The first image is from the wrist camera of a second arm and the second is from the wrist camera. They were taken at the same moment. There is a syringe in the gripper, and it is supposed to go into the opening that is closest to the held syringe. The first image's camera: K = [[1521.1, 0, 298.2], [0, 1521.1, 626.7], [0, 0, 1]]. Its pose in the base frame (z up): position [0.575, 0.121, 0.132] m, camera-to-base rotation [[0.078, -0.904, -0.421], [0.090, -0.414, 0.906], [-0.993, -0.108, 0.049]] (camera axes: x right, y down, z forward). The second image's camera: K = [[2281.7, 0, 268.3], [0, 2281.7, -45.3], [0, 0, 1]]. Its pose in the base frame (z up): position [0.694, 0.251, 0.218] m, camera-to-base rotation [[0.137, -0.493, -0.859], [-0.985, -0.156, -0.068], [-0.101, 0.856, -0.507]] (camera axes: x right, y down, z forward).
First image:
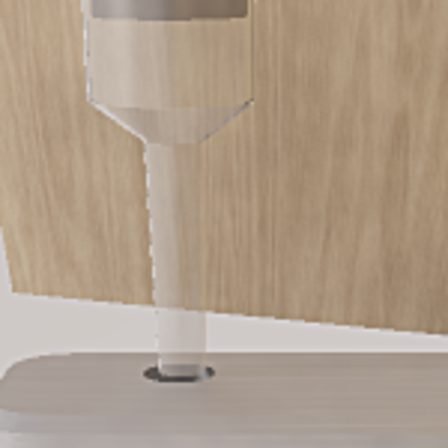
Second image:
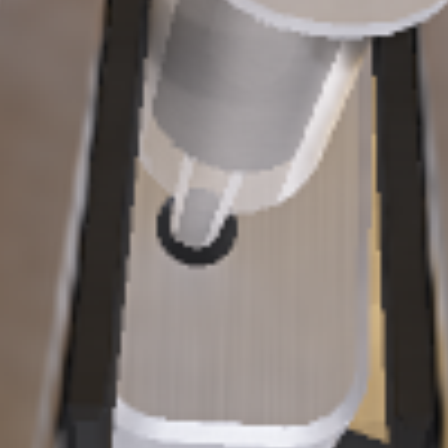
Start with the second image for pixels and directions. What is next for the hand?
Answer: It's lined up and straight, so guide it straight in.
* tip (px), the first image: [181, 370]
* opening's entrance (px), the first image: [179, 373]
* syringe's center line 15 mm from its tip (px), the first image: [175, 182]
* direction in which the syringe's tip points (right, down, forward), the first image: [0.00, 0.91, 0.42]
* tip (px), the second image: [195, 223]
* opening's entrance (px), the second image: [197, 226]
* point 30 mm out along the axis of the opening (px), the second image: [246, 71]
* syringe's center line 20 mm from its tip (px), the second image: [226, 125]
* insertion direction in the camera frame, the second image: [-0.13, 0.43, 0.90]
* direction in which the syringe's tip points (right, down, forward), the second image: [-0.13, 0.43, 0.90]
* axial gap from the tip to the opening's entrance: 0.2 mm
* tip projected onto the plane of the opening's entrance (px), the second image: [195, 224]
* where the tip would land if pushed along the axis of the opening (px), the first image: [181, 372]
